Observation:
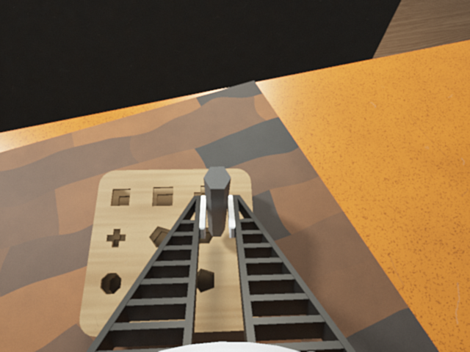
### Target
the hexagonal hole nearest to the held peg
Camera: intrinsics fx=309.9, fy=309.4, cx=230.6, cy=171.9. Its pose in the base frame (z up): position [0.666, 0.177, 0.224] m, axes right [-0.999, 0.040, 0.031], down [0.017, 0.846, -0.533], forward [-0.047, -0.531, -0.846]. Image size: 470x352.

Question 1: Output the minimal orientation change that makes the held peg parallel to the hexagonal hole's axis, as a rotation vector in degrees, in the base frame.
[0, 0, 0]
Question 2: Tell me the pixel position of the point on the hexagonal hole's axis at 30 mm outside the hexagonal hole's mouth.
(202, 223)
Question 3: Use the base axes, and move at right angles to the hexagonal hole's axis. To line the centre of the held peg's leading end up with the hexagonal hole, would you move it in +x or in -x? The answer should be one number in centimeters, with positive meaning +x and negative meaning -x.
0.8
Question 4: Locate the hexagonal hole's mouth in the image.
(204, 235)
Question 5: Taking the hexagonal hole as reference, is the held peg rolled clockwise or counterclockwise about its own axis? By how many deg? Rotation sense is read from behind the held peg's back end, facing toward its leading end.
0 degrees
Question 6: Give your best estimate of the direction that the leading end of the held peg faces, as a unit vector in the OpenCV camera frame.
[-0.04, 0.40, 0.91]
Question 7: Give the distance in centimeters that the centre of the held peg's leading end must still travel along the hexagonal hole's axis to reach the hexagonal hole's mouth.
Unclear from nearly end-on: probably 0.3 to 2.4 cm. A side view would settle it.
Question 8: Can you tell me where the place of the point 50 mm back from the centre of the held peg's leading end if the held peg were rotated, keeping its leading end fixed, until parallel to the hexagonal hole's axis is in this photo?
(216, 204)
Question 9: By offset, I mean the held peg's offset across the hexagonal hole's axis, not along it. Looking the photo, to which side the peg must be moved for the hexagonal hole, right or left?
Left
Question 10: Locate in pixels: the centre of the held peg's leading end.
(216, 229)
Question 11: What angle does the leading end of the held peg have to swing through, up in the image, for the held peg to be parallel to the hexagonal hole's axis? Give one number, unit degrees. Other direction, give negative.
0
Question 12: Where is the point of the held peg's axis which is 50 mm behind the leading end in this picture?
(217, 204)
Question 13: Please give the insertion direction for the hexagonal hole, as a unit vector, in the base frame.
[0.00, -0.15, -0.99]
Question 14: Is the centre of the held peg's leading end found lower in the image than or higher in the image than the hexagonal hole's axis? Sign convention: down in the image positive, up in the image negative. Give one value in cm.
-0.2
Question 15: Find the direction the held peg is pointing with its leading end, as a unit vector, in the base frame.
[0.01, -0.15, -0.99]
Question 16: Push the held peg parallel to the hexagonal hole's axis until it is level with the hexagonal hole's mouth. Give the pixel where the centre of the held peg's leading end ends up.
(216, 231)
